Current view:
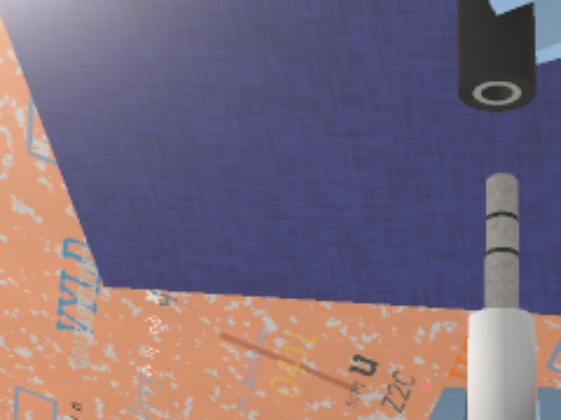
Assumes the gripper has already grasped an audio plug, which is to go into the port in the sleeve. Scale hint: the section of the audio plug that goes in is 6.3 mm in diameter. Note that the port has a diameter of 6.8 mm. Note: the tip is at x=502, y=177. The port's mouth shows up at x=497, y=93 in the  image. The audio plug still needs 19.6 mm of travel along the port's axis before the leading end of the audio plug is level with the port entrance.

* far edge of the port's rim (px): x=497, y=101
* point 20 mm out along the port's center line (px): x=498, y=183
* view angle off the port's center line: 61°
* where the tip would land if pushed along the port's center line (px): x=500, y=88
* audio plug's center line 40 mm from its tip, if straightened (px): x=505, y=374

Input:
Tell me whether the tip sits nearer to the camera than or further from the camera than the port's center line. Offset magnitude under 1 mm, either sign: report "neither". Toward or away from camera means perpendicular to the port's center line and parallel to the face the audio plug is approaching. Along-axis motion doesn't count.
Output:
nearer

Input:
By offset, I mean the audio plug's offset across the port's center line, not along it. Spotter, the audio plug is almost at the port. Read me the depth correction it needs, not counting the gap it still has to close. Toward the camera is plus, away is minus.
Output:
-2 mm

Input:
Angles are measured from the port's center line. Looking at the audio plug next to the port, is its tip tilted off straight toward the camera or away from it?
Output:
Its tip is tilted off away from the camera.

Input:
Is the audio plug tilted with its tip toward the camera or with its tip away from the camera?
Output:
It's tilted 4° with its tip away from the camera.
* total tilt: 4°
